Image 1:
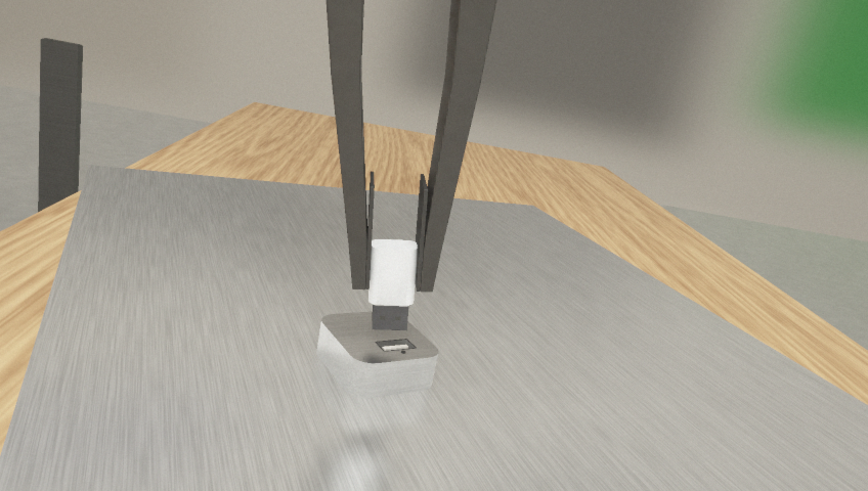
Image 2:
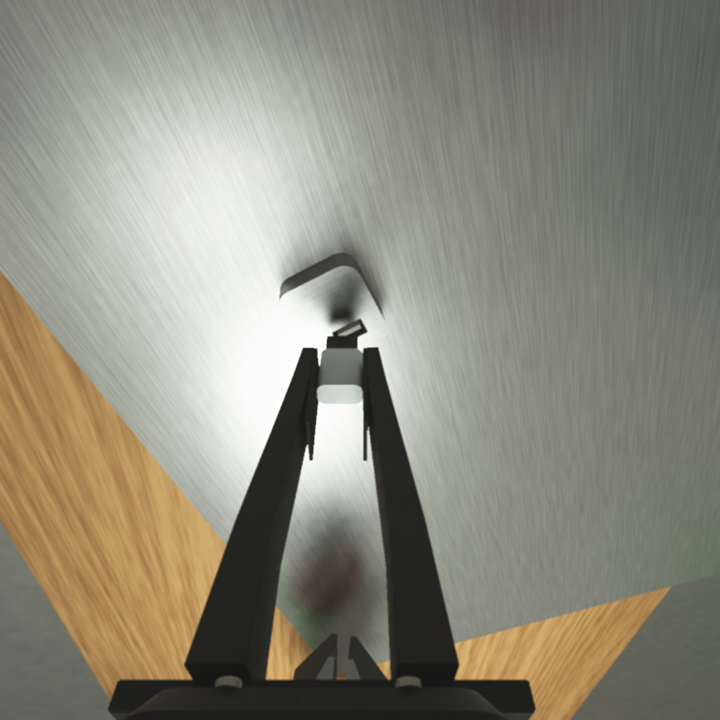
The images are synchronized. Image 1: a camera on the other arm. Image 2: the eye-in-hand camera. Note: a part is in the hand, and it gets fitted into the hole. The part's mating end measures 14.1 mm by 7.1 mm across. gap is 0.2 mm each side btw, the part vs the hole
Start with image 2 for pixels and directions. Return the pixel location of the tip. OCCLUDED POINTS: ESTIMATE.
[342, 341]
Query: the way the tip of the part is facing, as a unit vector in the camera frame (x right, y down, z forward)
[0.00, -0.61, 0.79]
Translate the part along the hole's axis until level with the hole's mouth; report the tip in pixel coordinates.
[341, 332]
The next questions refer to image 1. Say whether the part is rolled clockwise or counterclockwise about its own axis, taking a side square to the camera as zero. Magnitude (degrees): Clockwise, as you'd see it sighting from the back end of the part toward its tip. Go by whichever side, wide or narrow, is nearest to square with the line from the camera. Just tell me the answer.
counterclockwise, 3°
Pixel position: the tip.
[389, 326]
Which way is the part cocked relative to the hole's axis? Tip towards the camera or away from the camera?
away
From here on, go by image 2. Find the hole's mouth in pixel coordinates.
[349, 332]
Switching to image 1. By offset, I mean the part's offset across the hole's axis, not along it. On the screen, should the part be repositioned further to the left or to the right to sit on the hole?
It should be repositioned further to the right.
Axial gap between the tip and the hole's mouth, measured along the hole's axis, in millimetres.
8.0 mm
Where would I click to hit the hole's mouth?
[395, 345]
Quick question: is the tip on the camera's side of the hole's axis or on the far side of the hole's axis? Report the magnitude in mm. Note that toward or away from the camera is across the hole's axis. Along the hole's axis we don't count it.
camera's side, 0.3 mm
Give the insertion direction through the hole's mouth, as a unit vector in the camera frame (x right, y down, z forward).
[-0.19, 0.94, 0.30]
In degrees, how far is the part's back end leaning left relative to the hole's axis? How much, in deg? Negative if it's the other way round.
6
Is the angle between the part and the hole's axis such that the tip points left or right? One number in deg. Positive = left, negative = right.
-6
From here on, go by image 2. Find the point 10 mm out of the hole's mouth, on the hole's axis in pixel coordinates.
[352, 343]
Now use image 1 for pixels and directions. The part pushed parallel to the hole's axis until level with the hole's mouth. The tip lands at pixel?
[386, 343]
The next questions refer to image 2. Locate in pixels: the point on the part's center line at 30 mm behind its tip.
[340, 385]
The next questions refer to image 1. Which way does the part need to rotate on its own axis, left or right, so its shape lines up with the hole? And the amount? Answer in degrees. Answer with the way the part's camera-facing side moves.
right, 26°
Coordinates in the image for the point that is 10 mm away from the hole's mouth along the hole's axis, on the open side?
[400, 323]
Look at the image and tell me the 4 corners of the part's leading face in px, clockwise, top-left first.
[371, 321], [406, 322], [407, 330], [371, 329]
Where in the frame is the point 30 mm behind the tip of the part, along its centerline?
[393, 258]
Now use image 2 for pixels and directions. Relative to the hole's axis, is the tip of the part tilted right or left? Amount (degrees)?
right, 7°
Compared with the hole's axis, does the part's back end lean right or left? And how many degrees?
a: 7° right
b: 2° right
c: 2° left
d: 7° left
d
